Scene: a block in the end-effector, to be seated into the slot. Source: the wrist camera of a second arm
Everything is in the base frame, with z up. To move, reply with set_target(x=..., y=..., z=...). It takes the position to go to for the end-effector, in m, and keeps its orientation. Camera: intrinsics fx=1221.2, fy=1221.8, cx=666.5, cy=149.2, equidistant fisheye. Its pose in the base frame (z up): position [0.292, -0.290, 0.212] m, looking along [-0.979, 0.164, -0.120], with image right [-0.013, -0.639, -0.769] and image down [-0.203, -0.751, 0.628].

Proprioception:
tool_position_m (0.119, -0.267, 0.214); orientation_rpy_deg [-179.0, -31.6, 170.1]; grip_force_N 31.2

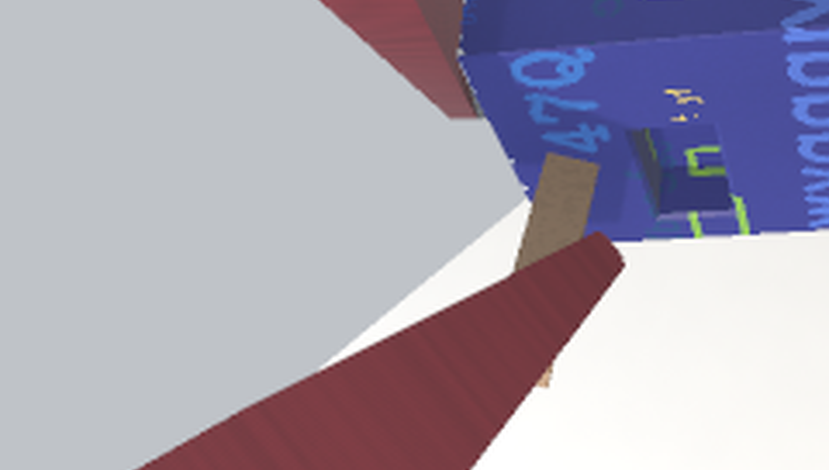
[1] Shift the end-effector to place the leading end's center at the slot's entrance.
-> set_target(x=0.120, y=-0.275, z=0.197)

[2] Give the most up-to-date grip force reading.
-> 31.2 N
